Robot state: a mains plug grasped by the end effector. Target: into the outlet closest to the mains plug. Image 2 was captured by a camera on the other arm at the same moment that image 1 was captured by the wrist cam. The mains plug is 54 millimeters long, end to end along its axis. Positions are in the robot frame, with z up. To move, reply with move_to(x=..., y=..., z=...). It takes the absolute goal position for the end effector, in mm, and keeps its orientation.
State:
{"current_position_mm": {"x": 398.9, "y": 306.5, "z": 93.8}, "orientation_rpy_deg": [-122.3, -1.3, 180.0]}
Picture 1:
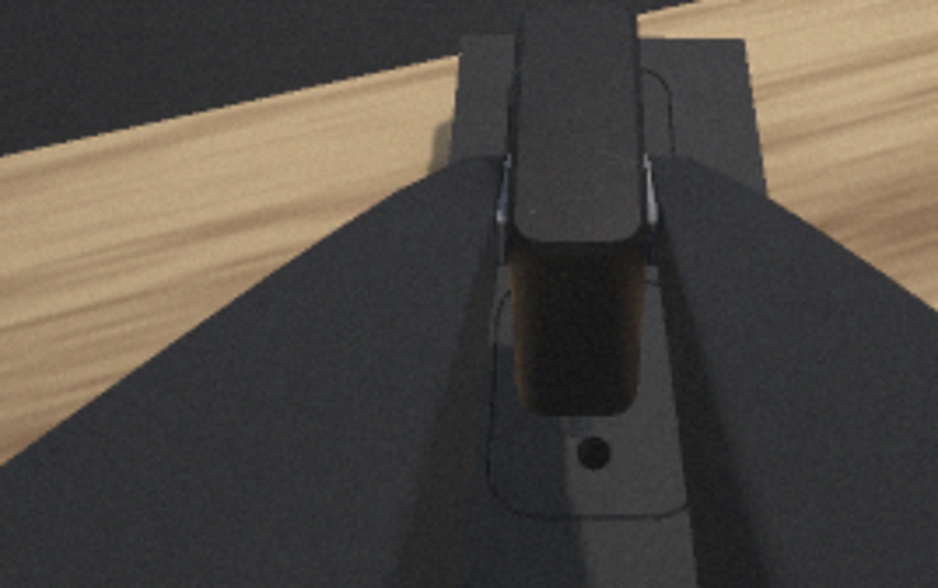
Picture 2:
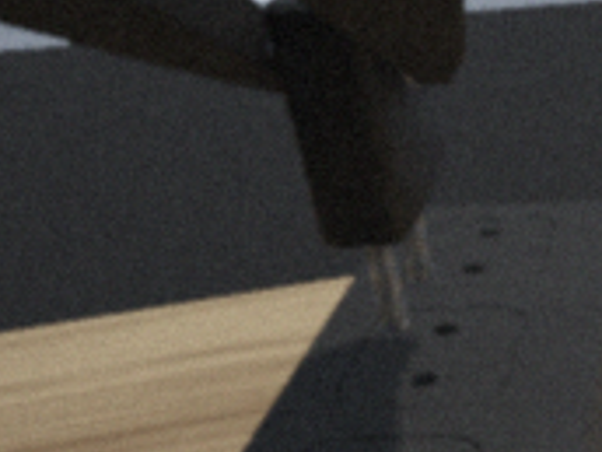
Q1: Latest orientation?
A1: [-122.3, -1.3, 180.0]
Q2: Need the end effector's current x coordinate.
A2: 398.9 mm
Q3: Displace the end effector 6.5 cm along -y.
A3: move_to(x=398.9, y=241.5, z=93.8)
